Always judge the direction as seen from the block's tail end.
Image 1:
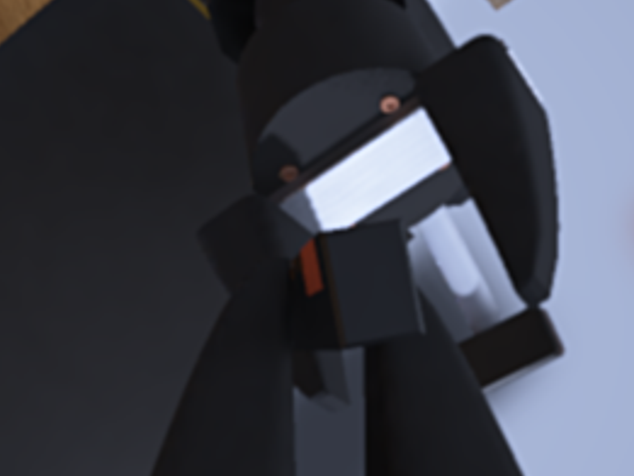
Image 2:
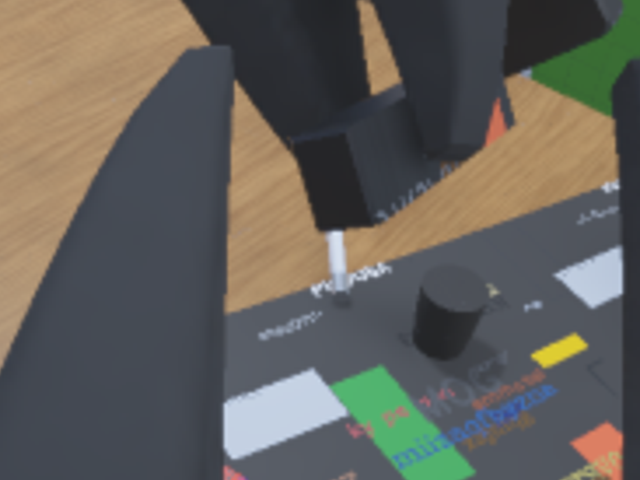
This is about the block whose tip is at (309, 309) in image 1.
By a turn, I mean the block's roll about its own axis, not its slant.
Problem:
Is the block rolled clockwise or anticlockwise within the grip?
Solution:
Anticlockwise

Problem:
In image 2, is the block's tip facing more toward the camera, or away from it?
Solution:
Toward

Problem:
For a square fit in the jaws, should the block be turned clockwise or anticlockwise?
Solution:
Clockwise
